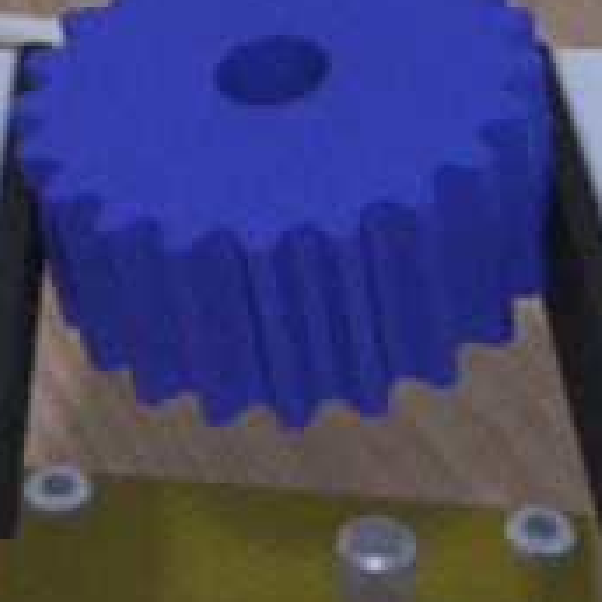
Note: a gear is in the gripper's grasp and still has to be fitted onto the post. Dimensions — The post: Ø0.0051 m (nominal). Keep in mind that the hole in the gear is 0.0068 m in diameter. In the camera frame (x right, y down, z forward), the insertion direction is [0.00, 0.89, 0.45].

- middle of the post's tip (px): (377, 535)
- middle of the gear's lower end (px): (304, 241)
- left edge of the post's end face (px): (347, 533)
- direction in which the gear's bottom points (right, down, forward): [0.17, 0.82, 0.54]
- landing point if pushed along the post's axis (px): (296, 501)
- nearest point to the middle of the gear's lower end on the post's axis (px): (390, 271)
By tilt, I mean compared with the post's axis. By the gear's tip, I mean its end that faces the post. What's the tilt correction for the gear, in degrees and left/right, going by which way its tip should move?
9.0° left
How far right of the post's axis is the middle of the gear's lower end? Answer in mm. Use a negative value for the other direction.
-5.3
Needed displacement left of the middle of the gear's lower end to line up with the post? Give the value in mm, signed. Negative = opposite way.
-5.3
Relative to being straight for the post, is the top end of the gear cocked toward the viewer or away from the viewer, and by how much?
Toward the viewer, 7.5°
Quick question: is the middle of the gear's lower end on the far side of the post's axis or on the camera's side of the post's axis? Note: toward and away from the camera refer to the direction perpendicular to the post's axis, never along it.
far side
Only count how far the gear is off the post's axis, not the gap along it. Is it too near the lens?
No
